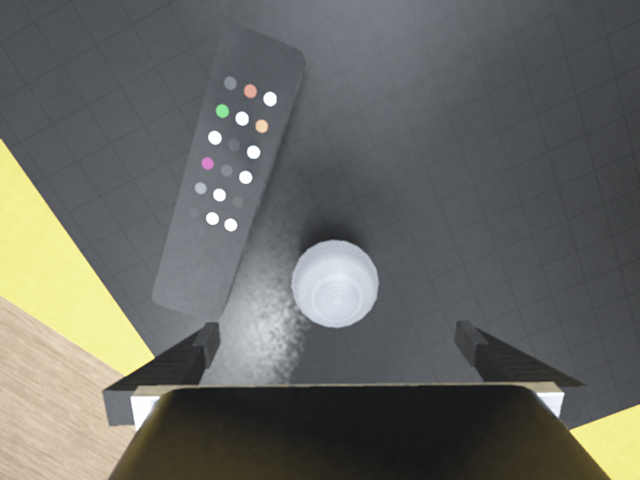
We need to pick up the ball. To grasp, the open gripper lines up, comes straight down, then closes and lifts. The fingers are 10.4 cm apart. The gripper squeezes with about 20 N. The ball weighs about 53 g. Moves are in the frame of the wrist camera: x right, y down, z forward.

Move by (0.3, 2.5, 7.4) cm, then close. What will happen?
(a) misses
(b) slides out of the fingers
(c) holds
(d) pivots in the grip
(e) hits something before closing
a

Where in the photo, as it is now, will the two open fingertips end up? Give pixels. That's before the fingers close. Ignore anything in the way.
(256, 342) and (416, 341)

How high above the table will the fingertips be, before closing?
3.7 cm

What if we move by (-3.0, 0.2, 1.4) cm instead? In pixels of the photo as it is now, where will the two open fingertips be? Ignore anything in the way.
(166, 328) and (382, 327)

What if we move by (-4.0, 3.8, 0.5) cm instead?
(134, 414) and (362, 411)

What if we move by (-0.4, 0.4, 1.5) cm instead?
(221, 332) and (435, 331)

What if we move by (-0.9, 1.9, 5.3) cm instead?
(230, 340) and (405, 339)

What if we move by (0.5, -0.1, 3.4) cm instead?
(246, 313) and (439, 312)

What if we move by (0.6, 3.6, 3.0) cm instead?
(247, 385) and (444, 383)

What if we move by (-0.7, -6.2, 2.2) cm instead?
(218, 198) and (424, 197)

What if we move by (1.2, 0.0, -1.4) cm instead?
(240, 342) and (497, 340)
